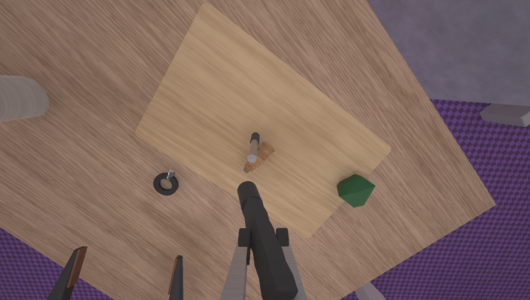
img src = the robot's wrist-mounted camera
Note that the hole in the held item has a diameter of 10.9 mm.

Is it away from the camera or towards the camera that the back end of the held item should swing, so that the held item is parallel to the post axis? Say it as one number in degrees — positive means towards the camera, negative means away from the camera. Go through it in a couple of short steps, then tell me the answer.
Leading end at (246, 189)
50 mm back along its center line: (260, 232)
If it were straight, that would be at (240, 231)
The difference has a component of 0.2 px away from the camera
At about 1.41 px/mm, that's 0.2 / 1.41 = 0.1 mm
Its back end leans asin(0.1 / 50) = 0° that way
Final answer: 0

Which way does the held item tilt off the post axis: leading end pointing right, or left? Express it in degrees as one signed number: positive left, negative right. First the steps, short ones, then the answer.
Leading end at (246, 189)
50 mm back along its center line: (260, 232)
If it were straight, that would be at (240, 231)
The difference has a component of 20.5 px right
At about 1.69 px/mm, that's 20.5 / 1.69 = 12.1 mm
Its back end leans asin(12.1 / 50) = 14° that way, so its leading end points left
Final answer: 14

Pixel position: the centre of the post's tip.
(251, 158)

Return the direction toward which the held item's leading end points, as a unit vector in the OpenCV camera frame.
[-0.24, -0.33, 0.91]

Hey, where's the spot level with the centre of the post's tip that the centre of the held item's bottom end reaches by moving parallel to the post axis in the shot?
(251, 159)
